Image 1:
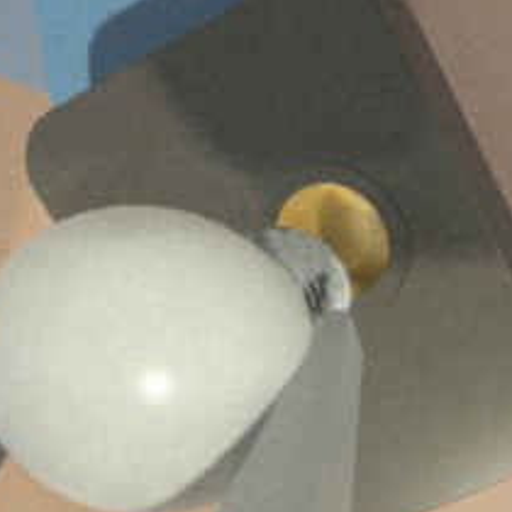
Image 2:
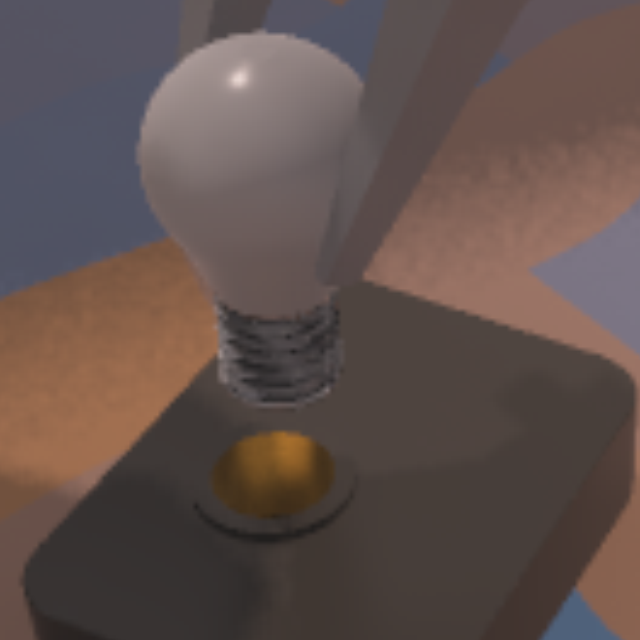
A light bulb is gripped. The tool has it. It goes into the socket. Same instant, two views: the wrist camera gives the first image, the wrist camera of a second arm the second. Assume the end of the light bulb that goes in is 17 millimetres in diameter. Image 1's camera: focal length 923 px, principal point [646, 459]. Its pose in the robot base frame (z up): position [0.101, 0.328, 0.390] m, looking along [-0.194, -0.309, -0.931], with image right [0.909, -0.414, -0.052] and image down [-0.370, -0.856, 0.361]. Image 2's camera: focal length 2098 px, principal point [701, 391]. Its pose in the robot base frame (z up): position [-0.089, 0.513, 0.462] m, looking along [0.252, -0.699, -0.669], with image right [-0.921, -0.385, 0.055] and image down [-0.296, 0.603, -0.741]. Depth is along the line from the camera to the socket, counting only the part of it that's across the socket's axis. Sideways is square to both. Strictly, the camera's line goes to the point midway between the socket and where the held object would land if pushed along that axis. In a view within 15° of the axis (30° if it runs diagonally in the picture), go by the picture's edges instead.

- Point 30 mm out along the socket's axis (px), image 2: [255, 315]
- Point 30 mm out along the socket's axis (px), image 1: [243, 277]
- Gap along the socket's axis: 17.0 mm
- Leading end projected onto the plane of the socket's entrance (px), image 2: [291, 461]
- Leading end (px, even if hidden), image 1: [294, 285]

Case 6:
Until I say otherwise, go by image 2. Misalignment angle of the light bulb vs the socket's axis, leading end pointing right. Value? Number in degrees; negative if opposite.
-1

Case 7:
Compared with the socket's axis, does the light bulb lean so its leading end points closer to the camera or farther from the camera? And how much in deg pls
2 deg closer

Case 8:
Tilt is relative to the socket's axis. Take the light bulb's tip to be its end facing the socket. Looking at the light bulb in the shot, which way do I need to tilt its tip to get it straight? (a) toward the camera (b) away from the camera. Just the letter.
b
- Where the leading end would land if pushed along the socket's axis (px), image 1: [338, 265]
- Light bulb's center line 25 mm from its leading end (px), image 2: [271, 229]

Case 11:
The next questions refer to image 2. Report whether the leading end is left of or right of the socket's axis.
Right

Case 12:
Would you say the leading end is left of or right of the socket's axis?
Right
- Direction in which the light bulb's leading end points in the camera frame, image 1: [0.04, -0.39, 0.92]
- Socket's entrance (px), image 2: [273, 474]

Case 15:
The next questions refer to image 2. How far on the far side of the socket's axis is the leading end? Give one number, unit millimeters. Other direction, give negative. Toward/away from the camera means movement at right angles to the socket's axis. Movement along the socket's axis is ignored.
2.2

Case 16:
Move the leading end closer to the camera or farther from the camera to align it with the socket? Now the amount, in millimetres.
2.2 mm closer
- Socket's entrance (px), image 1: [332, 243]
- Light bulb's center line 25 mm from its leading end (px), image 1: [210, 333]
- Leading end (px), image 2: [282, 374]
